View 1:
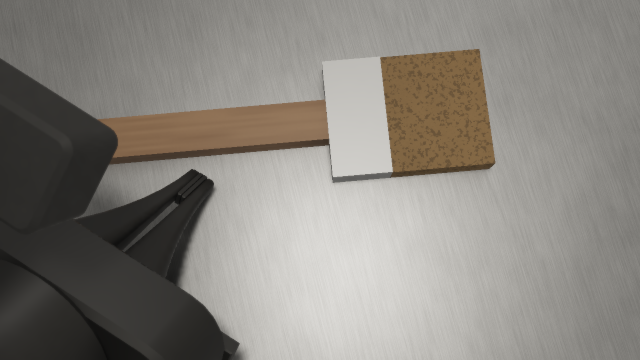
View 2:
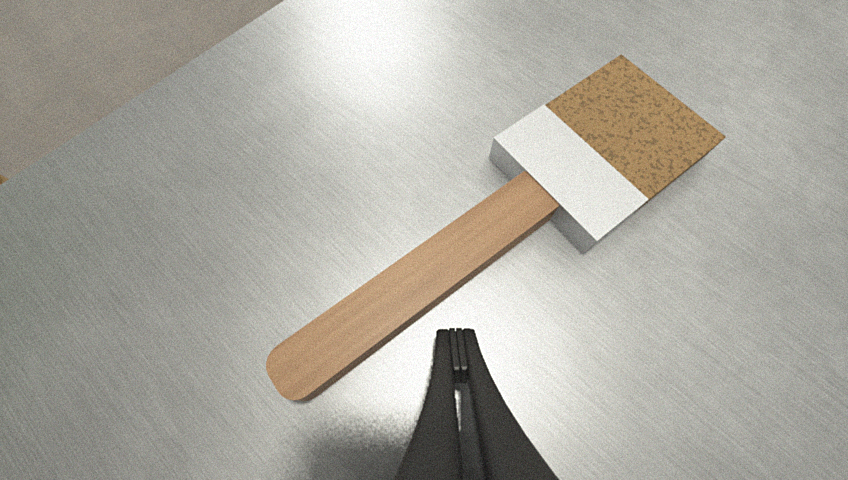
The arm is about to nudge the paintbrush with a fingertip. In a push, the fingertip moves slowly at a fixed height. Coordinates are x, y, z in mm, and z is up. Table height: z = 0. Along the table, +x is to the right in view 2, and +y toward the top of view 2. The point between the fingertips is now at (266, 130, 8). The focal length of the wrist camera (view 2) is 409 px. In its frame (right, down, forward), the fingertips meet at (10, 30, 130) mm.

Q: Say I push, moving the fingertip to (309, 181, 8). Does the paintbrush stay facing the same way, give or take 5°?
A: Yes.

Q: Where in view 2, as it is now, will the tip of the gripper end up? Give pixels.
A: (568, 194)

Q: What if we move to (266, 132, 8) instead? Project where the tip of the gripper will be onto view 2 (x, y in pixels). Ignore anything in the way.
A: (455, 327)
